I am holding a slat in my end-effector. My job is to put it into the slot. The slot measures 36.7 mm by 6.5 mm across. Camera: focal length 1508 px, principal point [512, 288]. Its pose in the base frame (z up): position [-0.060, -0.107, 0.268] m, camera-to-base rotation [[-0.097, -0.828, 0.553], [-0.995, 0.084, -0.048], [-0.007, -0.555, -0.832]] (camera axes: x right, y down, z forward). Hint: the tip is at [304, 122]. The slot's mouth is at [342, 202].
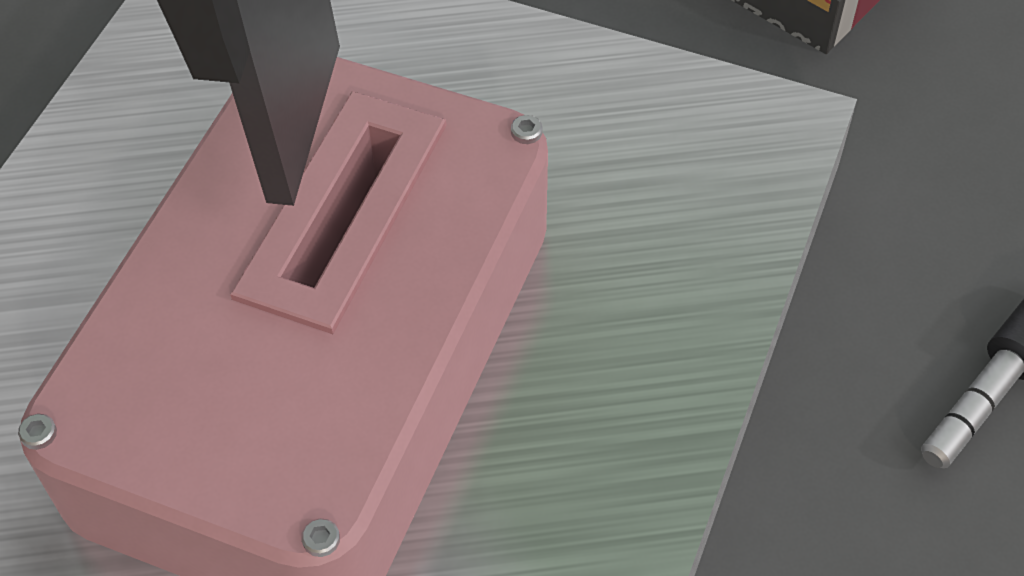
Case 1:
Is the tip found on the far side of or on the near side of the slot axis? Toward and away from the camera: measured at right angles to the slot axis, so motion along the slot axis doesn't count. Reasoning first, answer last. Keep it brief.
Tip at [304, 122], slot at [342, 202]
Gap along the axis ≈ 19.8 mm
Pushed straight in, it lands at [317, 193]
Its miss has a component of 12.5 px to the far side
Scale that way ≈ 4.41 px/mm
Offset = 12.5 / 4.41 = 2.8 mm
Answer: far side
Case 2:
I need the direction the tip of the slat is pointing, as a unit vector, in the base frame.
[0.00, -0.04, -1.00]
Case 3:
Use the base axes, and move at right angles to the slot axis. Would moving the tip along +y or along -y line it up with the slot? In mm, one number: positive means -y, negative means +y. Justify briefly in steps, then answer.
Move right ≈ 4.0 mm, along [0.11, -0.99, 0.00]
Move to the far side ≈ -2.8 mm, along [0.99, 0.11, 0.00]
y: 4.0 × -0.99 + -2.8 × 0.11 = -4.3 mm
Answer: +4.3
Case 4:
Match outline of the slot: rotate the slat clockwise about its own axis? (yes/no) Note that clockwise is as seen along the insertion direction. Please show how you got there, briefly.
Across its tip, its midline runs from [291, 121] to [317, 124]
Matched to the slot, that would run from [292, 119] to [316, 126]
So it's rolled about 13° counterclockwise
Answer: yes
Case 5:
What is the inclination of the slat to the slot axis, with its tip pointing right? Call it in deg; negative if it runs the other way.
+2
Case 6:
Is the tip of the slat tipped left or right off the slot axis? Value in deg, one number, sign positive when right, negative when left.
+2
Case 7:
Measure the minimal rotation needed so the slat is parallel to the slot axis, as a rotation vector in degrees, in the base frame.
[2, 0, 0]
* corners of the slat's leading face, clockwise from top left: [314, 45], [340, 47], [294, 206], [266, 203]
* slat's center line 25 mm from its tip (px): [278, 20]
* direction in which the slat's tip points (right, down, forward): [0.05, 0.55, 0.84]
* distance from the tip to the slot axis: 4.9 mm
